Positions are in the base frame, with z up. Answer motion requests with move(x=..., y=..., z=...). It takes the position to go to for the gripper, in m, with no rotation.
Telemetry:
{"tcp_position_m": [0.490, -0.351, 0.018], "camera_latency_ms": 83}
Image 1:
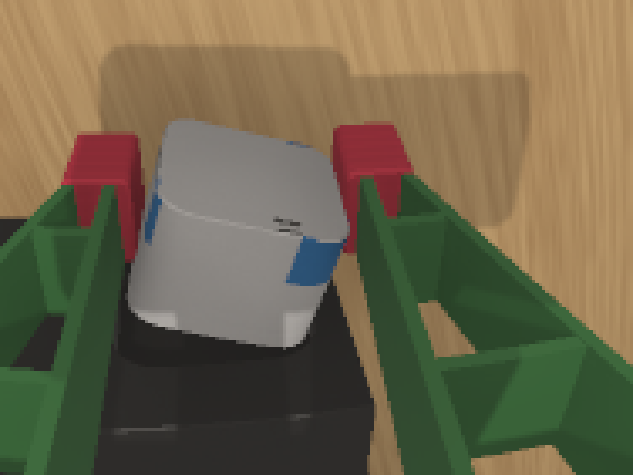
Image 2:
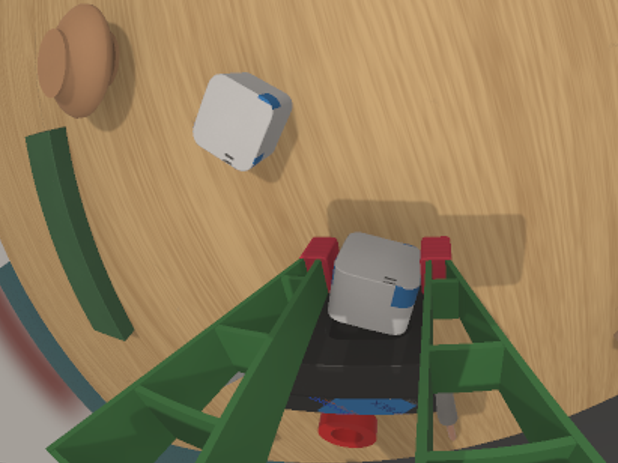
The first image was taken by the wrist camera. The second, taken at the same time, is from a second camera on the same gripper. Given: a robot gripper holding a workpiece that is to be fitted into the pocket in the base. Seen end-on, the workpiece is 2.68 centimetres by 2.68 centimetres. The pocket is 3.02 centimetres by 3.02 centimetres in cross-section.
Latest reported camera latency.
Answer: 83 ms

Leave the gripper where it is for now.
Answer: move(x=0.490, y=-0.351, z=0.018)
